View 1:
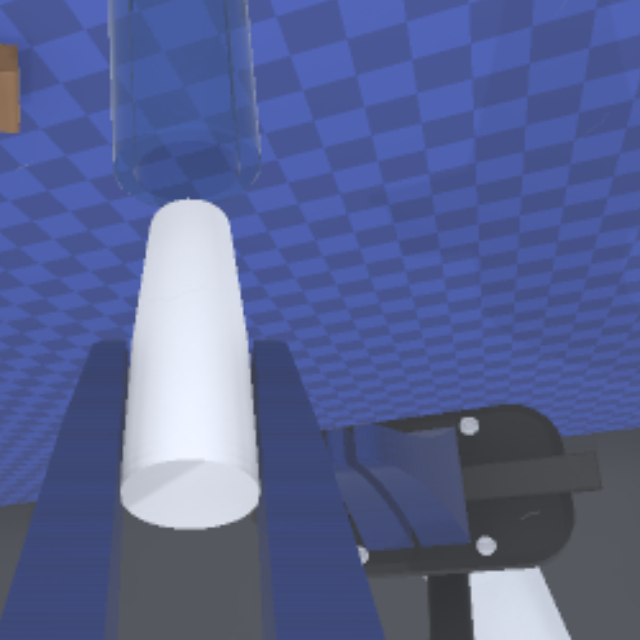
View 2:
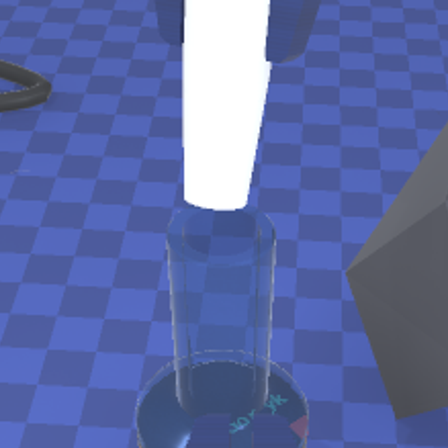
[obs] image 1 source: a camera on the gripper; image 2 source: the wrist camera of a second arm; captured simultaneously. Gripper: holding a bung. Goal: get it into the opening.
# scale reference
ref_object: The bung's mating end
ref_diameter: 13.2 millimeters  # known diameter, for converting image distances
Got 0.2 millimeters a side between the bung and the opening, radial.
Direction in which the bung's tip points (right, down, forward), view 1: [0.00, -0.81, 0.58]
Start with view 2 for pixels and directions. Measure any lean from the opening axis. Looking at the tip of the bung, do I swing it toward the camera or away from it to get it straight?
Away
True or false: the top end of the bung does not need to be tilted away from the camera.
True
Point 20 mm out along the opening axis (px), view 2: (220,120)
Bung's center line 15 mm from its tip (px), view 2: (223,101)
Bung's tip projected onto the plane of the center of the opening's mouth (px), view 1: (187,181)
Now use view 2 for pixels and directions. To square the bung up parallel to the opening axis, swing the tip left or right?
Right
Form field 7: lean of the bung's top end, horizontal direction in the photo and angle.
Right, 6°
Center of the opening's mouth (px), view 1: (187,172)
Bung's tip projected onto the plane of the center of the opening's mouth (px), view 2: (215,237)
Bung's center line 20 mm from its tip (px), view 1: (190,351)
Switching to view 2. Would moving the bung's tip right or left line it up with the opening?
Right
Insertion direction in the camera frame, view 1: [-0.05, -0.96, 0.27]
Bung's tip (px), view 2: (215,200)
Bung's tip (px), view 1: (190,230)
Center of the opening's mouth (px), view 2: (221,231)
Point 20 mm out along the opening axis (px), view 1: (196,317)
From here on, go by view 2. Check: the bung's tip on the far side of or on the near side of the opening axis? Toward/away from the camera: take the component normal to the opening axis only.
Near side
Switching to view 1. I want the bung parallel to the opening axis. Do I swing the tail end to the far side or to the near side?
Far side
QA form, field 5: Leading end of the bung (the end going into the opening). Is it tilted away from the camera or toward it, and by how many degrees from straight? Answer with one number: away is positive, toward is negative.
20°
